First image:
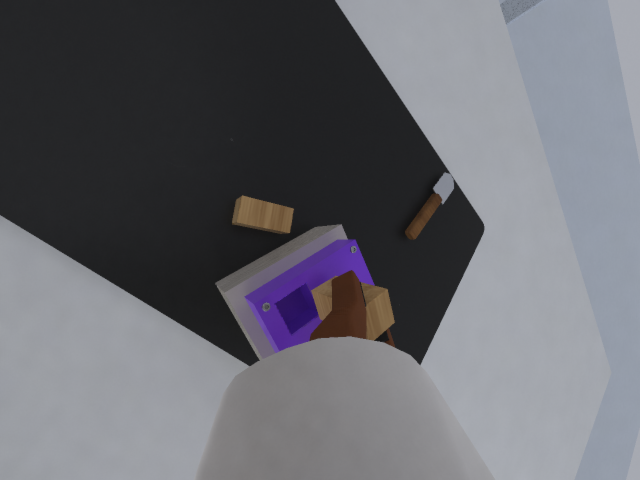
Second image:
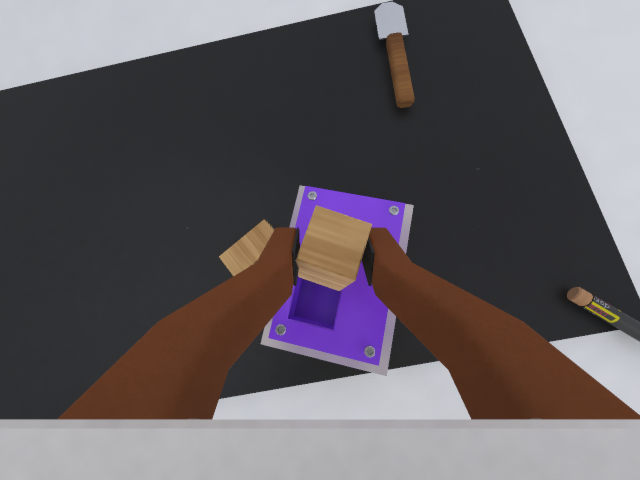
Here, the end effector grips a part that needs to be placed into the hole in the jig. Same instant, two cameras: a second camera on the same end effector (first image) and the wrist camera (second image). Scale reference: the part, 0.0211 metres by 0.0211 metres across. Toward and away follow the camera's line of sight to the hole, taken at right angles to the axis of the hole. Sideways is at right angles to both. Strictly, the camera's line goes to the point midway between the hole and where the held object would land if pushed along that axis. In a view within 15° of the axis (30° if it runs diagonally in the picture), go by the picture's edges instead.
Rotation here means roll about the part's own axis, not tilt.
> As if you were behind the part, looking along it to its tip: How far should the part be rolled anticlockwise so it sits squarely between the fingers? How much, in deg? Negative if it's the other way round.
+18.6

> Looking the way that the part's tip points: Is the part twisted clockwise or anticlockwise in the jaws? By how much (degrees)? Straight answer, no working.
18.6° clockwise

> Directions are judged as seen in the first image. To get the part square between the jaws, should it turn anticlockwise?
Yes
